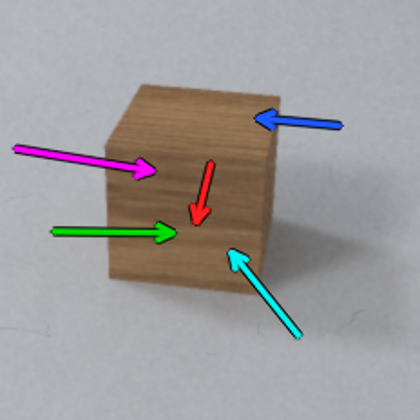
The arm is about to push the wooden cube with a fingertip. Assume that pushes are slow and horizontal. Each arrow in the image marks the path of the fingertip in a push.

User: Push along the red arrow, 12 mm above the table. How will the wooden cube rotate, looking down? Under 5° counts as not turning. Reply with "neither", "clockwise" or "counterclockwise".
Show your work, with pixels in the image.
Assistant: The push goes from (210, 163) to (196, 221).
In the image, it goes mostly down.
The center of mass is at (197, 185). Projected to the push's height, it's at (196, 221).
The push's line passes through the center of mass.
Pushing down, through the center of mass, slides it with almost no turn.
Answer: neither
